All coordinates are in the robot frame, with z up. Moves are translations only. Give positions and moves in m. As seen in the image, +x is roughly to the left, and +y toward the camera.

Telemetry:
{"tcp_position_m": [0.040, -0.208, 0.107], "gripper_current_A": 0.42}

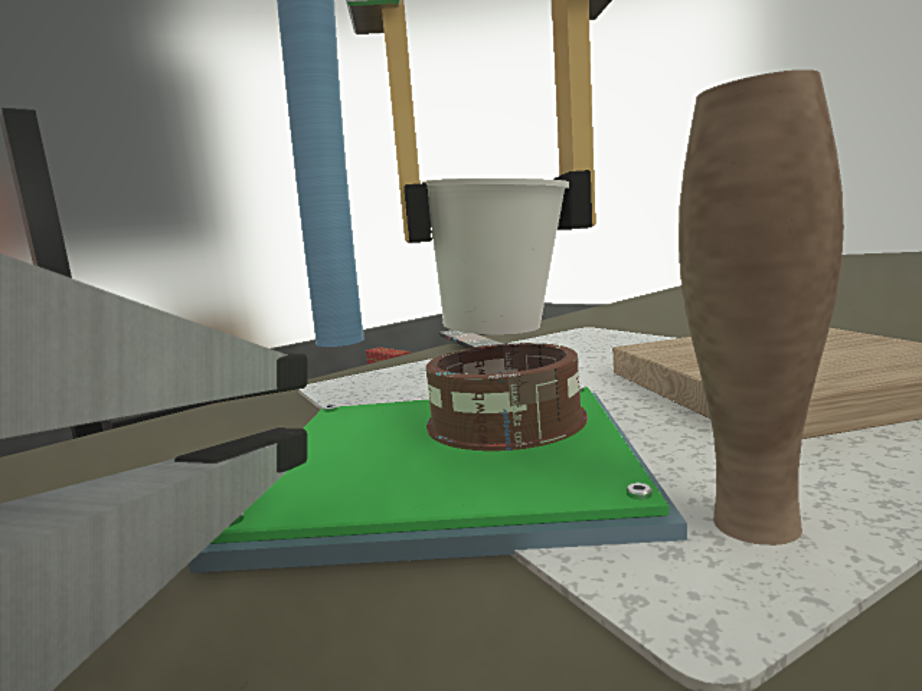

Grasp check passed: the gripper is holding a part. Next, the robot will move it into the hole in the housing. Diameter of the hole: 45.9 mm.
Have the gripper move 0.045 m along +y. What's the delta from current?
[0.000, 0.045, 0.000]
